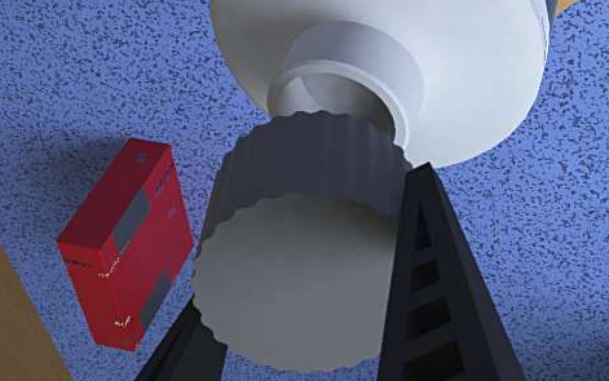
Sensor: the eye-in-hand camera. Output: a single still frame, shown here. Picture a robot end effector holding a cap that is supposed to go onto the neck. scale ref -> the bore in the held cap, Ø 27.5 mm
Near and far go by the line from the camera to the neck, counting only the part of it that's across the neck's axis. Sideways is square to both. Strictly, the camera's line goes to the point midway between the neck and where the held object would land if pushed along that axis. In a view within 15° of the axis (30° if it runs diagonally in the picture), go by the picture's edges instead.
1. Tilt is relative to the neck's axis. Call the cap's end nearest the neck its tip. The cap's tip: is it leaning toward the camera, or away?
away
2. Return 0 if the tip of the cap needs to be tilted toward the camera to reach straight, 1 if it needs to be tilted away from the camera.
0
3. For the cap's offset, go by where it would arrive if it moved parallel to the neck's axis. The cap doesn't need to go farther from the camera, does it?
Yes, it does.
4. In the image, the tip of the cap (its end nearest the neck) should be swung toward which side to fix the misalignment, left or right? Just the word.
right
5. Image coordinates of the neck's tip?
(336, 120)
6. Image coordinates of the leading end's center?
(317, 197)
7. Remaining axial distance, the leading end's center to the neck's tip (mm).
18 mm
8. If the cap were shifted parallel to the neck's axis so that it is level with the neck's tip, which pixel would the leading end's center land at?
(350, 122)
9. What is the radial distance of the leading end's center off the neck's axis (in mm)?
3
